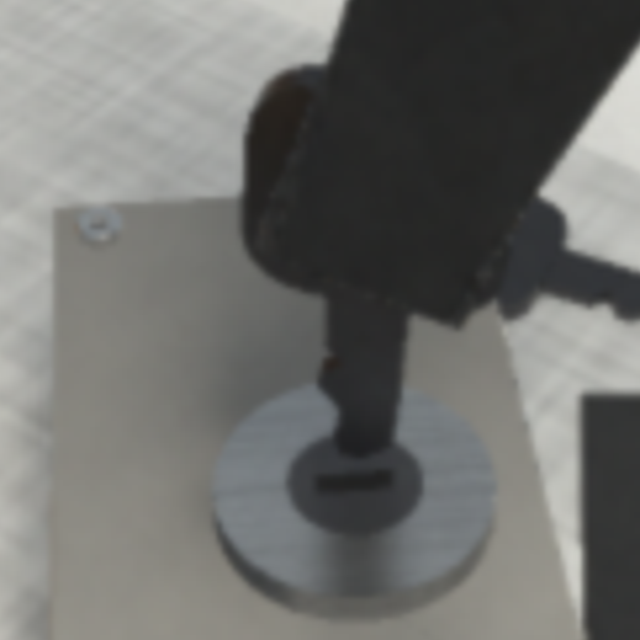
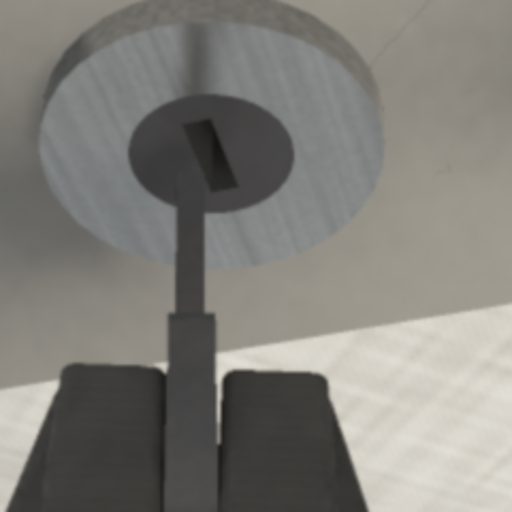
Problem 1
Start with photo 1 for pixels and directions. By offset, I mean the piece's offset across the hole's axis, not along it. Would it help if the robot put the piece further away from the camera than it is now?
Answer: No
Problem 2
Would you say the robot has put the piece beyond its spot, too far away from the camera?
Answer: Yes
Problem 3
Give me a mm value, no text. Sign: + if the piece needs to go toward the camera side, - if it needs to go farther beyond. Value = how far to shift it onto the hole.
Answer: 1.8
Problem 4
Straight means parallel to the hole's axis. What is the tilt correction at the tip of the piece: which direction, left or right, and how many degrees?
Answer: Right, 3°
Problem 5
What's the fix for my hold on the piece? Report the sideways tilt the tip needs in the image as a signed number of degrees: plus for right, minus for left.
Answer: 3°
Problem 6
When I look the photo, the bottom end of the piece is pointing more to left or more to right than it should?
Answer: left
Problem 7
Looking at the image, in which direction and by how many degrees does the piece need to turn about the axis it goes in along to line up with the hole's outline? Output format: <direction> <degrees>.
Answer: counterclockwise 19
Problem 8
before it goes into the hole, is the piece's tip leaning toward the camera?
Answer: no
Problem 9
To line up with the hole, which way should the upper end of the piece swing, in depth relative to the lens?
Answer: Away from the lens
